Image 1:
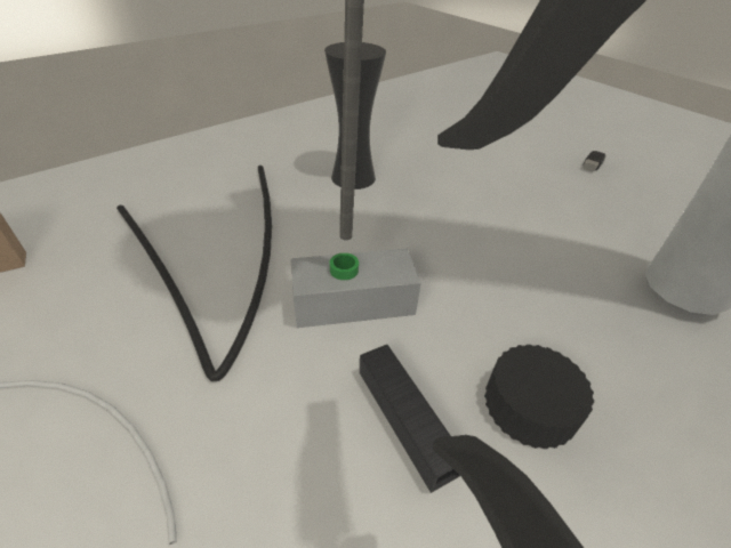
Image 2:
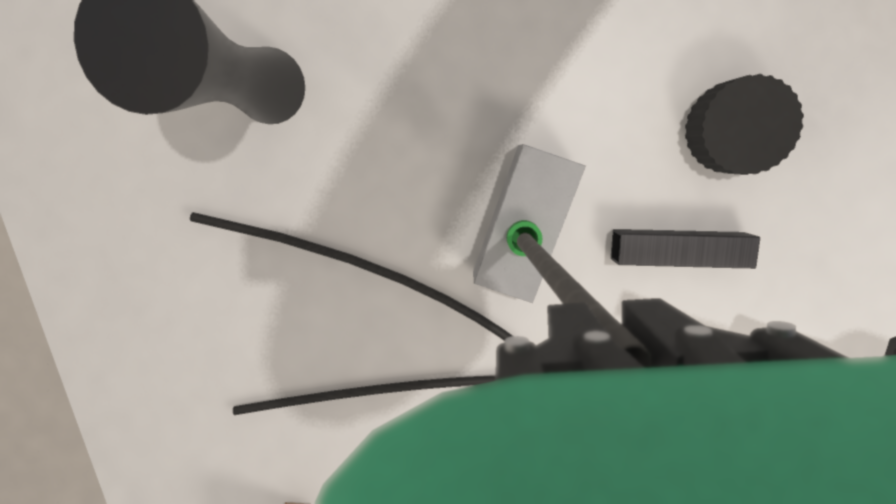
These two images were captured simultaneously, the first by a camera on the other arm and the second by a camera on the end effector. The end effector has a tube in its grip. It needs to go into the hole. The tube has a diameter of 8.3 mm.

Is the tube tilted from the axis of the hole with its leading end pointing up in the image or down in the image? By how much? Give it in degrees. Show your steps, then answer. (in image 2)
Leading end at (524, 241)
50 mm back along its center line: (541, 259)
If it were straight, that would be at (536, 261)
The difference has a component of 1.3 px up in the image
At about 2.28 px/mm, that's 1.3 / 2.28 = 0.6 mm
Its rear end leans asin(0.6 / 50) = 1° that way, so its leading end points down in the image
Answer: Down, 1 deg
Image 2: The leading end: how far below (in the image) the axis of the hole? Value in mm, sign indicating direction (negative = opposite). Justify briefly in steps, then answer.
Leading end at (524, 241), hole at (524, 239)
Gap along the axis ≈ 19.8 mm
Pushed straight in, it lands at (521, 235)
Its miss has a component of 4.0 px up in the image
Scale that way ≈ 1.74 px/mm
Offset = 4.0 / 1.74 = 2.3 mm
Answer: -2.3
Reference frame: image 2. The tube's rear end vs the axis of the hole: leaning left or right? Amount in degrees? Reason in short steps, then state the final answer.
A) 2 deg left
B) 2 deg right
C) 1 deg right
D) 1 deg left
Leading end at (524, 241)
50 mm back along its center line: (541, 259)
If it were straight, that would be at (536, 261)
The difference has a component of 4.3 px right
At about 2.34 px/mm, that's 4.3 / 2.34 = 1.8 mm
Its rear end leans asin(1.8 / 50) = 2° that way, so its leading end points left
Answer: B
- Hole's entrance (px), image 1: (344, 262)
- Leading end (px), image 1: (345, 236)
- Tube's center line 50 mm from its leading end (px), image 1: (348, 168)
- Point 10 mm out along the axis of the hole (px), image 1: (344, 250)
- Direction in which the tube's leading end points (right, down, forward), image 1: [-0.06, 0.72, 0.70]
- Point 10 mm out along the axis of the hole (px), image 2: (526, 242)
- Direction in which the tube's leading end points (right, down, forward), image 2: [0.01, -0.18, 0.98]
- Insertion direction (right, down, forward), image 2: [0.05, -0.19, 0.98]
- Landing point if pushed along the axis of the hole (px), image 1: (345, 259)
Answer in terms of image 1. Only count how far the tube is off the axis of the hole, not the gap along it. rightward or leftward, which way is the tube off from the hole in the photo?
rightward
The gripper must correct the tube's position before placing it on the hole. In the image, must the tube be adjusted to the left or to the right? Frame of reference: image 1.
To the left
